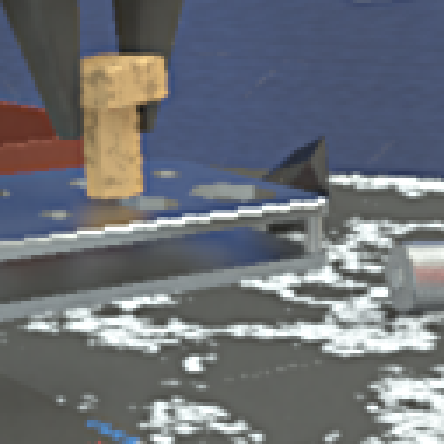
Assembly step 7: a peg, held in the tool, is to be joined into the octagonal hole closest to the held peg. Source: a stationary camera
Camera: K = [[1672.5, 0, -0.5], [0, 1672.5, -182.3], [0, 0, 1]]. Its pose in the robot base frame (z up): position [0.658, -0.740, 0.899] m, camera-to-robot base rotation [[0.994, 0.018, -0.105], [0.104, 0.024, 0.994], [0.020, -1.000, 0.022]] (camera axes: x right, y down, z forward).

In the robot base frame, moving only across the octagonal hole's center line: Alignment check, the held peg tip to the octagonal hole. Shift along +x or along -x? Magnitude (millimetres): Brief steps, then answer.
Move right ≈ 10.9 mm, along [1.00, 0.02, 0.00]
Move farther from the camera ≈ -4.3 mm, along [-0.02, 1.00, 0.00]
x: 10.9 × 1.0 + -4.3 × -0.02 = 11.0 mm
Final answer: +x, 11.0 mm

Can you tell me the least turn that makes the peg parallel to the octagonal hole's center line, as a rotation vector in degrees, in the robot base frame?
[-1, 6, 0]

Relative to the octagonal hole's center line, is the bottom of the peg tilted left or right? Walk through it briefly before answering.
Bottom at [115, 191]
30 mm back along its center line: [108, 101]
If it were straight, that would be at [117, 101]
The difference has a component of 9.3 px left
At about 3.01 px/mm, that's 9.3 / 3.01 = 3.1 mm
Its tail end leans asin(3.1 / 30) = 6° that way, so its bottom points right
Final answer: right

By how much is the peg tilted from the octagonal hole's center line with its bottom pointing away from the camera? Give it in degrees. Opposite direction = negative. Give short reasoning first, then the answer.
If it were straight, the peg would be seen about 79° from end-on
It's seen about 78° from end-on
Its tail end leans 79 - 78 = 1° closer to the camera, so its bottom points farther from the camera
Final answer: +1

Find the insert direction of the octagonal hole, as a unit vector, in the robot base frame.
[0.00, 0.00, -1.00]

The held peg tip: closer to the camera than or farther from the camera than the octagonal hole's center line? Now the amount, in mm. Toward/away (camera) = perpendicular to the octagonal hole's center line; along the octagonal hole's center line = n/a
Unclear from this view: somewhere between 3.0 mm closer and 21.0 mm farther. I'd look again from closer, or from another side.
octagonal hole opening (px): [148, 203]
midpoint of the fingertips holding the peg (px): [107, 135]
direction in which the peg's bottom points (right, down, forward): [0.08, 1.00, -0.01]
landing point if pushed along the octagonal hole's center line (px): [115, 199]
